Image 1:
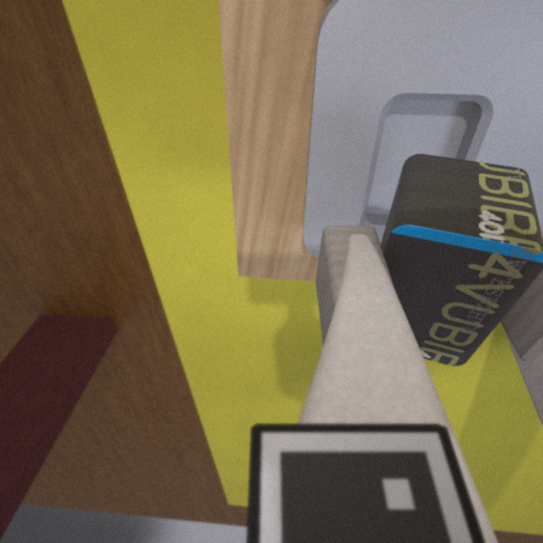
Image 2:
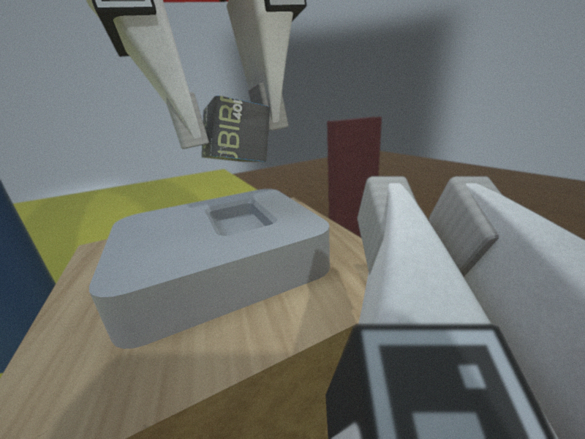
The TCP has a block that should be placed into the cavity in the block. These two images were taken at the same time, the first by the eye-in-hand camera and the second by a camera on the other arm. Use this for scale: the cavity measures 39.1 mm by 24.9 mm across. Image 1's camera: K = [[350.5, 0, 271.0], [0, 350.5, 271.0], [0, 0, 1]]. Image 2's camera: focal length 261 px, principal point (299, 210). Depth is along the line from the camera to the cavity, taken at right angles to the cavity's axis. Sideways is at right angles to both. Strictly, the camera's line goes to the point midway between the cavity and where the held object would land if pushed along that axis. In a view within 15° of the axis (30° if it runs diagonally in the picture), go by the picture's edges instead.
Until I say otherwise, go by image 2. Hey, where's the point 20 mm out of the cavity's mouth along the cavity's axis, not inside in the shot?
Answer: (232, 176)

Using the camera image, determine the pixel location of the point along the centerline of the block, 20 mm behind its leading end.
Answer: (233, 116)

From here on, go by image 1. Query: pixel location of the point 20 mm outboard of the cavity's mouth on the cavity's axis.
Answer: (437, 207)

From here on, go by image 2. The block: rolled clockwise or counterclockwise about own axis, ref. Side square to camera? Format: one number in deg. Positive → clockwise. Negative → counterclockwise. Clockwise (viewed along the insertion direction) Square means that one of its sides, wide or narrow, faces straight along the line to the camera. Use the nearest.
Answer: -12.9

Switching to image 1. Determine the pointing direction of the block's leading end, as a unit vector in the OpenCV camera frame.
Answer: [0.33, -0.71, 0.62]

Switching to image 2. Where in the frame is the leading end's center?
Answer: (231, 159)

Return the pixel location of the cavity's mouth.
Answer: (238, 214)

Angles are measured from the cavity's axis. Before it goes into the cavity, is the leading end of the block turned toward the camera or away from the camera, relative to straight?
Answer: toward

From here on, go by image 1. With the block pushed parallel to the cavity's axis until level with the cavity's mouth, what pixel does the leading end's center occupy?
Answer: (412, 180)

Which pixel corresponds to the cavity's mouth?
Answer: (419, 173)

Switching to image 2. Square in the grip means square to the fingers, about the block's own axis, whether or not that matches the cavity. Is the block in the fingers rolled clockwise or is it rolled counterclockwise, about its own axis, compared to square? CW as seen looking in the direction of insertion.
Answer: counterclockwise

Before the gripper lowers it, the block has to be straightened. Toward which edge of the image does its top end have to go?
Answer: Left

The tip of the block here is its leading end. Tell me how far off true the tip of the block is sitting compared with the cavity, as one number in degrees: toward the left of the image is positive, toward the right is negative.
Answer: 12.0°

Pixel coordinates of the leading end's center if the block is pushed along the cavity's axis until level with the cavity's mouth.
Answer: (239, 212)

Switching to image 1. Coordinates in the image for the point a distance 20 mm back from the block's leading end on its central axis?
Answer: (433, 294)

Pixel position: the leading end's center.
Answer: (437, 231)

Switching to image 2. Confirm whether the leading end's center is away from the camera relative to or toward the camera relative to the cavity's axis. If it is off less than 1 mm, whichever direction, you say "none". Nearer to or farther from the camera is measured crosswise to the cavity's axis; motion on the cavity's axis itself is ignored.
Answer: away

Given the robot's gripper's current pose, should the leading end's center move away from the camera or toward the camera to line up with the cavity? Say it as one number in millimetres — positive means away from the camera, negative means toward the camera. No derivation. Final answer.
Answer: -2.5

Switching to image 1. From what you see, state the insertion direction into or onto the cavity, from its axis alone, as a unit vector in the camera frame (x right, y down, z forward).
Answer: [0.09, -0.64, 0.76]
